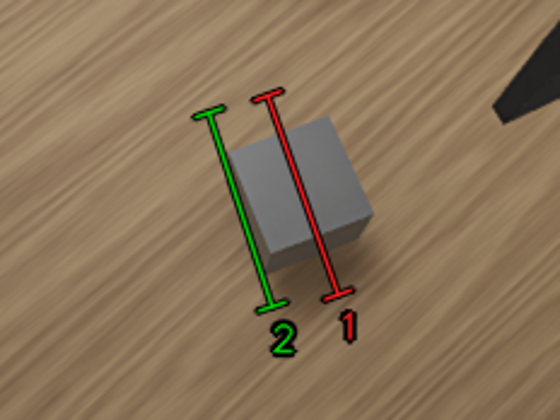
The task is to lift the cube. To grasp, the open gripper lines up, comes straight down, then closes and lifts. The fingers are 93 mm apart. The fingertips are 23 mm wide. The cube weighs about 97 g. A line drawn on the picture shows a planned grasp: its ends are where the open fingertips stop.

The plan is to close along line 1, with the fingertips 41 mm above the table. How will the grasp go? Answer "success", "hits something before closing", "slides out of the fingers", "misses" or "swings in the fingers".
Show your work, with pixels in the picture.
Open fingertips: [267, 95] and [338, 294]
Way in: clear.
The fingers overlap it by 6 mm from their tips.
Width at the pads: 48 mm
Once gripped, the pads press on it head-on.
Weight: about 97 g
Center of mass: [295, 197], 0 mm horizontally from the middle of where it's gripped
The pads can hold that.
Answer: success
